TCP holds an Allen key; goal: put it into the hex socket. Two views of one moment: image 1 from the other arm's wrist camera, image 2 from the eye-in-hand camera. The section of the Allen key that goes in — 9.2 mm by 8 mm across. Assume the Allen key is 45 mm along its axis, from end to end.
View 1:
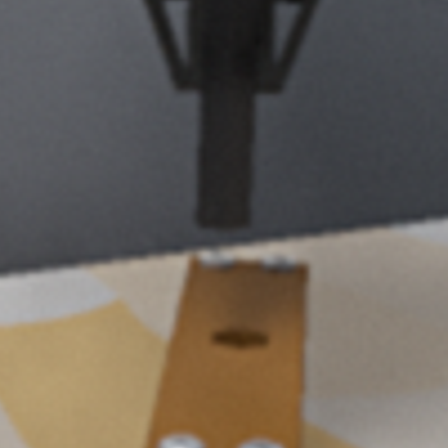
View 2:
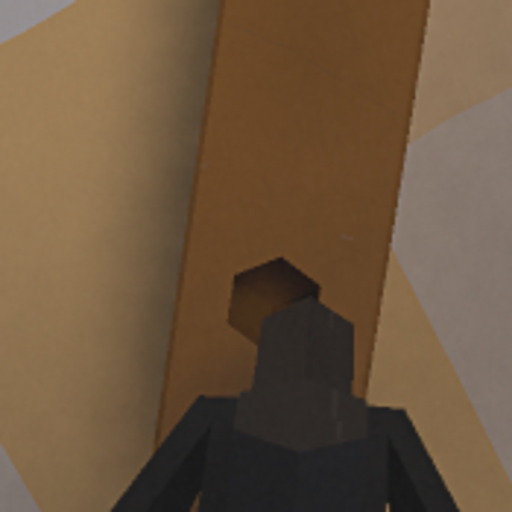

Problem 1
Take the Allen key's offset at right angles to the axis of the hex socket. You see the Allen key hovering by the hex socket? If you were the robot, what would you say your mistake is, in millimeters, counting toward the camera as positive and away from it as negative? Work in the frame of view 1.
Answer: +5 mm
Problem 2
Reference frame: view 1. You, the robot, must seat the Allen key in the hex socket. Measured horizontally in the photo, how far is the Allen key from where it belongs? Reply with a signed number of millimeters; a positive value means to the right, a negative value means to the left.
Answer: -3 mm
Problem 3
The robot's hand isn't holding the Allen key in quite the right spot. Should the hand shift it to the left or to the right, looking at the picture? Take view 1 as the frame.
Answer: It should shift it to the right.
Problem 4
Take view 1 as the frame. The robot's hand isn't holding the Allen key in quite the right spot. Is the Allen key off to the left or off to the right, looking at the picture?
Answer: It's off to the left.
